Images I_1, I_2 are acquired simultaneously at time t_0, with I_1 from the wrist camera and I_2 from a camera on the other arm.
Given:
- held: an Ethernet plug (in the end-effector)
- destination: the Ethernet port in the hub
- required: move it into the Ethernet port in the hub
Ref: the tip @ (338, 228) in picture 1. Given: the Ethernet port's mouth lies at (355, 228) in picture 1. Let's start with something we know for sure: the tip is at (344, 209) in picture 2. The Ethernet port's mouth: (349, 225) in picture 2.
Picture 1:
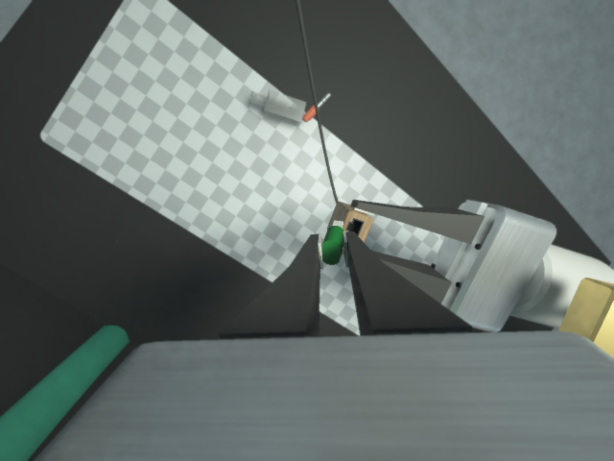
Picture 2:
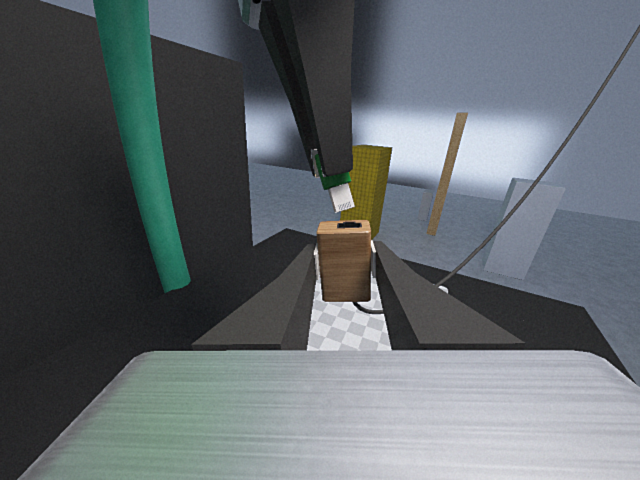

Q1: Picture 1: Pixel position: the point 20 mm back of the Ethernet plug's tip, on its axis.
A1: (334, 240)
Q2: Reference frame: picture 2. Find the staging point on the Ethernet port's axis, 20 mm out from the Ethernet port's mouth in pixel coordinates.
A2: (348, 190)
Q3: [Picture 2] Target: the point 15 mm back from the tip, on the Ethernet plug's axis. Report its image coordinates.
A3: (337, 186)
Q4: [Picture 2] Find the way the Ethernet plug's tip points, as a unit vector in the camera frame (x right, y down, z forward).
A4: [0.29, 0.95, 0.12]
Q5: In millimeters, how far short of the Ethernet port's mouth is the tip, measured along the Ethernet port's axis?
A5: 5.4 mm
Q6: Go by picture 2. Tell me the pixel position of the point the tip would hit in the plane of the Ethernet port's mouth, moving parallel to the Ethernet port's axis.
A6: (344, 218)
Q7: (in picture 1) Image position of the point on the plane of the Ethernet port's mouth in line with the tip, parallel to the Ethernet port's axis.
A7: (336, 226)
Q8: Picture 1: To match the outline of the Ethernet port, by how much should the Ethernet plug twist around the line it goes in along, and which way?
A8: Clockwise, 18°.
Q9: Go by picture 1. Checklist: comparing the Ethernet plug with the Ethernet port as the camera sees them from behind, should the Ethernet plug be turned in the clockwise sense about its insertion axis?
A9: Yes
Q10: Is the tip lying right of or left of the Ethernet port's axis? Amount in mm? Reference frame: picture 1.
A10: 14.0 mm left
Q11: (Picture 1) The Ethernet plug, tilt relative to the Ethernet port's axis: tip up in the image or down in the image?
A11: Up
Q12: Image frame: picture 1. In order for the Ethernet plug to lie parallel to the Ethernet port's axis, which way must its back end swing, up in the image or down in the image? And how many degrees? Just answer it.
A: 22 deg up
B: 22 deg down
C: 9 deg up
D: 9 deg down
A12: C
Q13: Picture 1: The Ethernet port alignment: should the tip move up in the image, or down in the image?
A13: Down
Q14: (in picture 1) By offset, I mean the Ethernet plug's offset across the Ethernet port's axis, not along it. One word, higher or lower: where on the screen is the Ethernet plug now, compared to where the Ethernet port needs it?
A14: higher
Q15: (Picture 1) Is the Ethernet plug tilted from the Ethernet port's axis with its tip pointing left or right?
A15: Right
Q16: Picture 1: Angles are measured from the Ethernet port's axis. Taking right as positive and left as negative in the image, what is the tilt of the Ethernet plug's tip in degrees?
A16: 17°
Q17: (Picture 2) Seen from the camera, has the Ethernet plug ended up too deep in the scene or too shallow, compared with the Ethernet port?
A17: Too deep
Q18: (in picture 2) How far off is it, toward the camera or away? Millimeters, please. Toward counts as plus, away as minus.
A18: -13.9 mm
